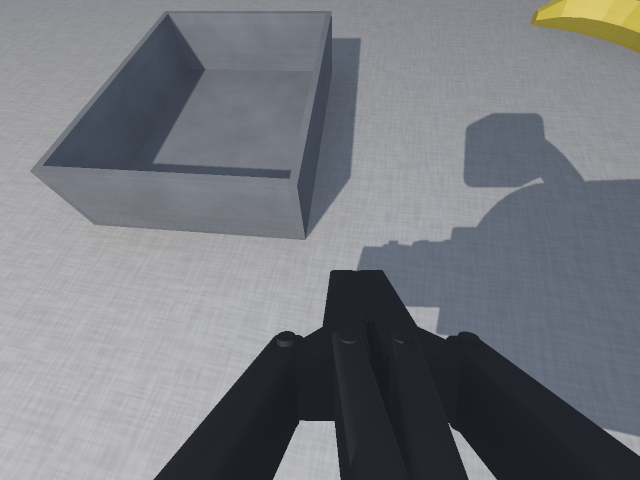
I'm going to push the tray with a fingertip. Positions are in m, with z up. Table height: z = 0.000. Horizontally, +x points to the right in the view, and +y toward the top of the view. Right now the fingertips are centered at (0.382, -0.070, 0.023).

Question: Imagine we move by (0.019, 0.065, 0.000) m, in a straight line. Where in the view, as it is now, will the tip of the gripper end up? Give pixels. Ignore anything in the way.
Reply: (384, 175)

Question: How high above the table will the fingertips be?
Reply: 0.023 m

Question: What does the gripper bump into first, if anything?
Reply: Nothing

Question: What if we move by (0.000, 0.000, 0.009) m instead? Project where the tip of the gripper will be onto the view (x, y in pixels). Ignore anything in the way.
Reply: (357, 281)

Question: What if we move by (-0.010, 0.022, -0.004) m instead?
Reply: (332, 251)

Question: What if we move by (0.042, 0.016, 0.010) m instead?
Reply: (455, 243)

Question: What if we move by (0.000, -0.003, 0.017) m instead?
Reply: (359, 279)

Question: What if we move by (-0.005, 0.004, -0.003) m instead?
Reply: (344, 285)
